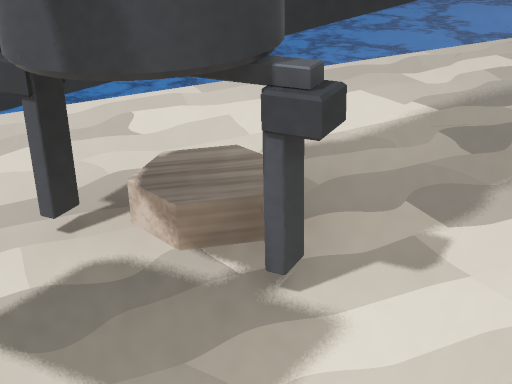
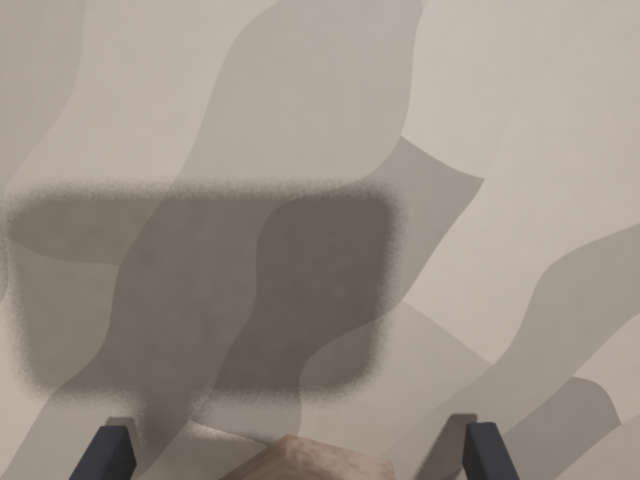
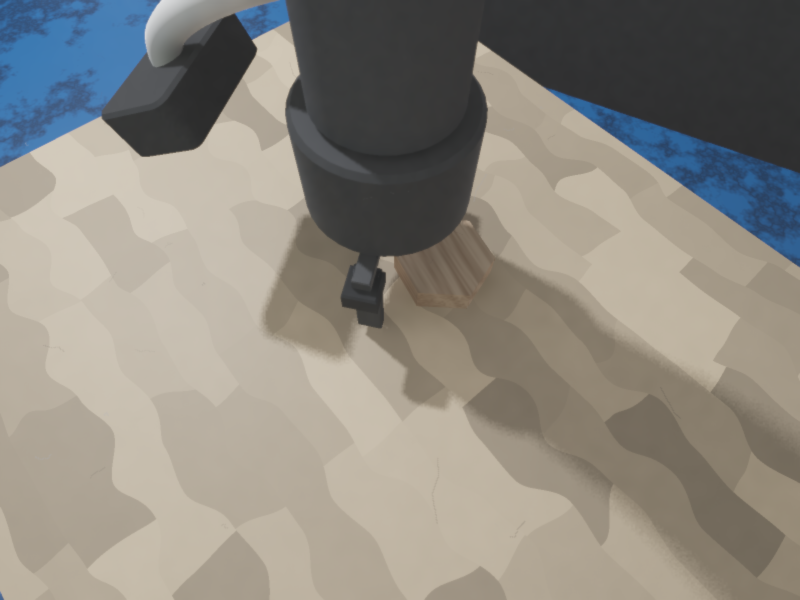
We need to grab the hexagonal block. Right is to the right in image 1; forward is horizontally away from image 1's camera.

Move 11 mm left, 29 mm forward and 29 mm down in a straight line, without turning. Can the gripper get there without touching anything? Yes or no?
No
